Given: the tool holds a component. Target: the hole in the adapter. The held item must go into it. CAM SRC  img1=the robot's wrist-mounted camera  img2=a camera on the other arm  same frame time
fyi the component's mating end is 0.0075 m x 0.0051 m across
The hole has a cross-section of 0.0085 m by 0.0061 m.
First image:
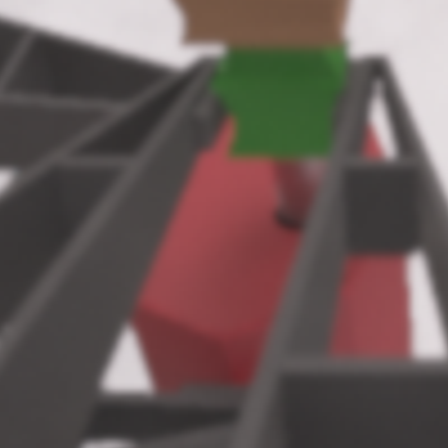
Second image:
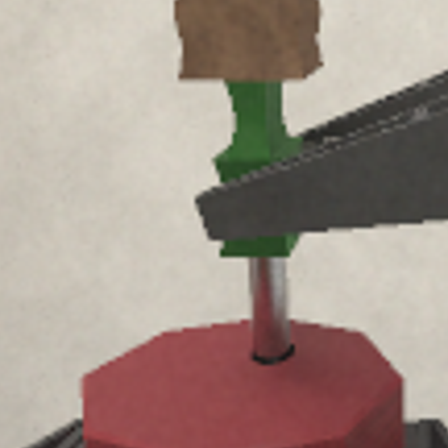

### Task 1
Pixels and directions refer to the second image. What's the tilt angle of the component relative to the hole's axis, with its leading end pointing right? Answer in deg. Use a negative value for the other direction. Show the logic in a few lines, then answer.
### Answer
Leading end at [272, 347]
30 mm back along its center line: [260, 137]
If it were straight, that would be at [259, 137]
The difference has a component of 0.4 px right
At about 7.75 px/mm, that's 0.4 / 7.75 = 0.1 mm
Its rear end leans asin(0.1 / 30) = 0° that way
=> 0
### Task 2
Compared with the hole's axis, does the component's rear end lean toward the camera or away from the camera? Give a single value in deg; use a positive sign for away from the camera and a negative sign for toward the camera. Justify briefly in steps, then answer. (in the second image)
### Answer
If it were straight, the component would be seen about 67° from end-on
It's seen about 67° from end-on
Its rear end leans 67 - 67 = 0°
=> 0
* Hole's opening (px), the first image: [303, 212]
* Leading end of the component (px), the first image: [306, 209]
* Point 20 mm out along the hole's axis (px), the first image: [287, 114]
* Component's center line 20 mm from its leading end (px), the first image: [290, 111]
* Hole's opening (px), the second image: [272, 351]
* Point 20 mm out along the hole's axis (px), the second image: [264, 214]
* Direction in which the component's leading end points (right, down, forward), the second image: [0.00, 0.96, 0.28]
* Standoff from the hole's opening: 0.5 mm
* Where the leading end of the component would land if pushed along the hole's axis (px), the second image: [272, 350]
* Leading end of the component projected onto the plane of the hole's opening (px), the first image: [306, 212]
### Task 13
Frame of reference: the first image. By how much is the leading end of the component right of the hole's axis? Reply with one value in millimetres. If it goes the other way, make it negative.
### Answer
0.4
